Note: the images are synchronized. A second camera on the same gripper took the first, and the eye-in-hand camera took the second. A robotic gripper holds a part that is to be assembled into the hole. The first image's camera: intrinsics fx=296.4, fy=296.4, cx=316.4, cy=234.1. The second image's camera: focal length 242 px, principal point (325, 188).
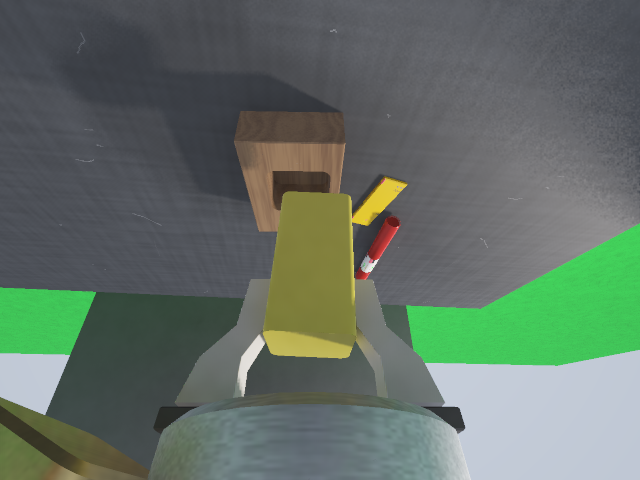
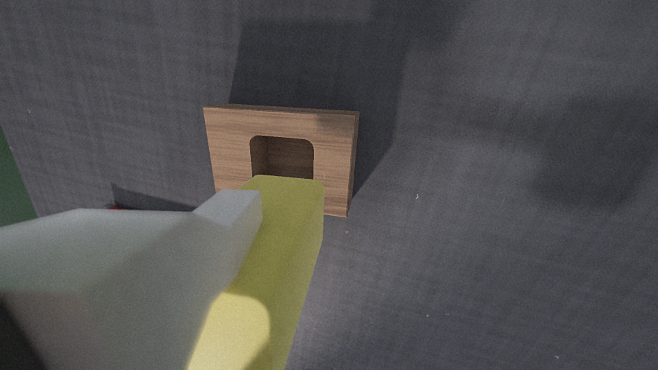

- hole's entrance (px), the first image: (299, 192)
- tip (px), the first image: (316, 214)
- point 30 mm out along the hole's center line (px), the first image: (297, 237)
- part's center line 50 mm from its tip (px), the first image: (311, 313)
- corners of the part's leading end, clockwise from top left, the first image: (282, 190), (352, 193), (345, 235), (286, 232)
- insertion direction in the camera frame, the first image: [0.00, -0.85, 0.53]
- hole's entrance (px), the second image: (281, 170)
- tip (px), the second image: (288, 211)
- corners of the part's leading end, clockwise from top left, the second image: (251, 173), (325, 180), (322, 246), (255, 238)
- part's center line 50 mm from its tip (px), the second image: (227, 300)
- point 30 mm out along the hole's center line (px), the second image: (253, 192)
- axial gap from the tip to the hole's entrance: 24.7 mm
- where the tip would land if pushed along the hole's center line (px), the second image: (304, 189)
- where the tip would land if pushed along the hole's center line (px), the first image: (316, 177)
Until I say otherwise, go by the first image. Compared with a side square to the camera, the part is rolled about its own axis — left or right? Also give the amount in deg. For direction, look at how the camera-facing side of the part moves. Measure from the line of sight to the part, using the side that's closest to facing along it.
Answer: left, 1°
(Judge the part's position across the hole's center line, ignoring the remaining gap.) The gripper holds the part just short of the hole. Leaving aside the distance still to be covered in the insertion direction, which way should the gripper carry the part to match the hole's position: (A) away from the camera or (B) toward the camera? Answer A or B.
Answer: A
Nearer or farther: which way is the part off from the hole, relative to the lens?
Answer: Nearer
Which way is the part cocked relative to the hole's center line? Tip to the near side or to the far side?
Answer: far side
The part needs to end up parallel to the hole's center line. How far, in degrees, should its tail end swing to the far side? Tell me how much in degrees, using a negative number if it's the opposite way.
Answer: 4
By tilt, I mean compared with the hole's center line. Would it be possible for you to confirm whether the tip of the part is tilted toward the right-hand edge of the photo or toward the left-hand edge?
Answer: It is tilted toward the right-hand edge.
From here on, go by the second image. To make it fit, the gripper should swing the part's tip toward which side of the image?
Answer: Right
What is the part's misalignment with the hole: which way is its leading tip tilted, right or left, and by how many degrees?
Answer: Left, 4 degrees
